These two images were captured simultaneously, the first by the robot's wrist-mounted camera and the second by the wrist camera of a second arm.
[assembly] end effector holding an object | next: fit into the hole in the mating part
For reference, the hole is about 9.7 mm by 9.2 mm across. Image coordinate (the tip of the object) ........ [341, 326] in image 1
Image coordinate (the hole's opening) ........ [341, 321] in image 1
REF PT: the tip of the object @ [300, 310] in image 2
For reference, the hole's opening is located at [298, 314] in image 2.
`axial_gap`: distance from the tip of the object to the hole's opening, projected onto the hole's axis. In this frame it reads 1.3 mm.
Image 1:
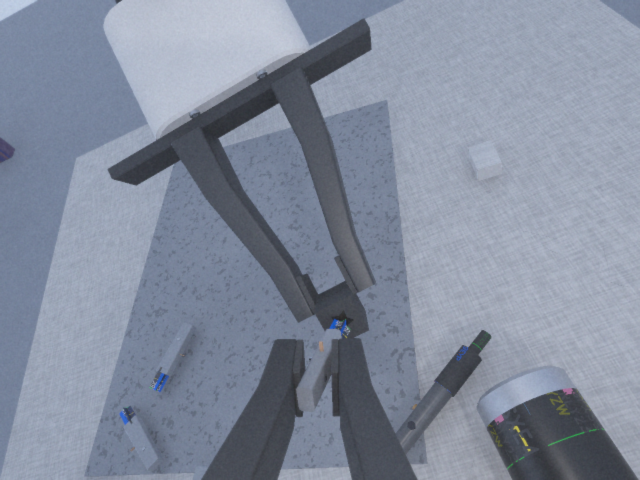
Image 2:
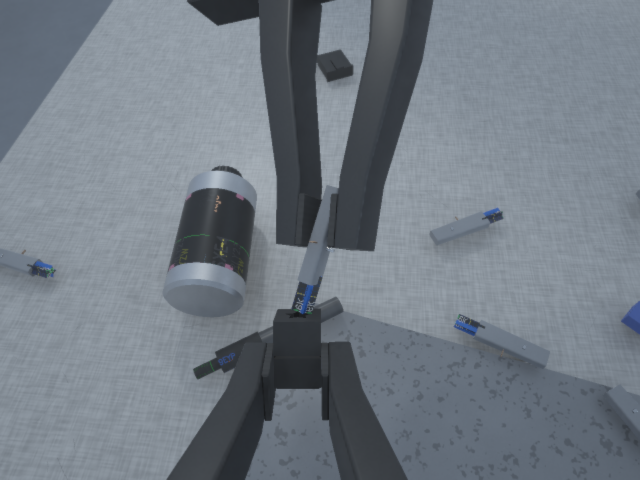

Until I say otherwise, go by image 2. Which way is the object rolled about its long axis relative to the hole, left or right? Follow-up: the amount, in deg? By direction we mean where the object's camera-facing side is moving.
Left, 23°
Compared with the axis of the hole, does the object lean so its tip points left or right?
Left
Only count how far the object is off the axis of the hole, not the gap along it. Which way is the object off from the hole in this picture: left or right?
right
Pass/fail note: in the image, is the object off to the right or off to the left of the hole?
Off to the right
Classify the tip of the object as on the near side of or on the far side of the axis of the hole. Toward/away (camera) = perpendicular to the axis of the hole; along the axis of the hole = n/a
Far side
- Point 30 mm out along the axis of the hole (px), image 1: [343, 355]
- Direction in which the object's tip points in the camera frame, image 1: [0.29, -0.32, 0.90]
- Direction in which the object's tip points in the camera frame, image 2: [-0.28, 0.95, 0.10]
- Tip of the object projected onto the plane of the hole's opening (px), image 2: [300, 314]
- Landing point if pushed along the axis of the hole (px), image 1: [341, 325]
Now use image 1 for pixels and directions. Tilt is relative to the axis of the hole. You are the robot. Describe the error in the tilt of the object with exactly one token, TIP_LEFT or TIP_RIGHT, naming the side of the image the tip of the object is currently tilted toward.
TIP_RIGHT
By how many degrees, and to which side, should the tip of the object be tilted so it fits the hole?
15° to the left
